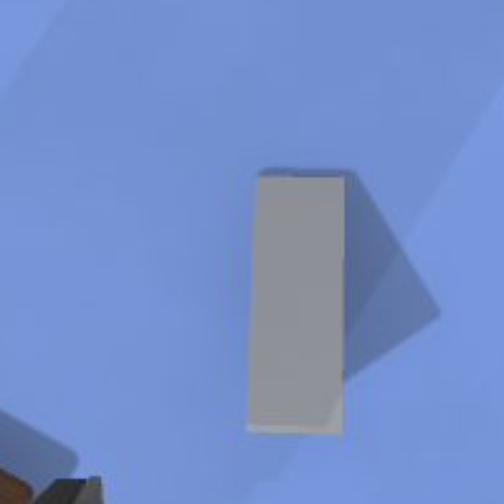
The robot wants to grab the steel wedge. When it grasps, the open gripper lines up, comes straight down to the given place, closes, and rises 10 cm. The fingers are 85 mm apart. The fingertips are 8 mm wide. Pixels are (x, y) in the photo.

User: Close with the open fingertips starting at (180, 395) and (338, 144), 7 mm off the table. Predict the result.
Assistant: It slips out of the fingers as they lift.
